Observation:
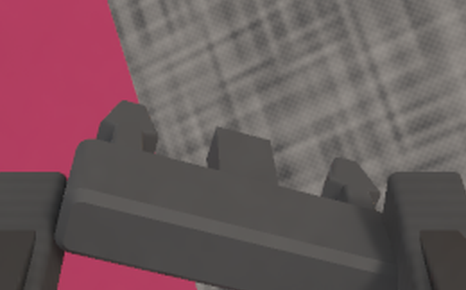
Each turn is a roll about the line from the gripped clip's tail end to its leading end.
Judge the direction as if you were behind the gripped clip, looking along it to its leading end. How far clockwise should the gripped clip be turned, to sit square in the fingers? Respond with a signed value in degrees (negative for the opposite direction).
-17
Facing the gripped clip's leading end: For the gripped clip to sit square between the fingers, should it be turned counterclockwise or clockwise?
Clockwise
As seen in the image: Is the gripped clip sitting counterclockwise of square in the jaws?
No
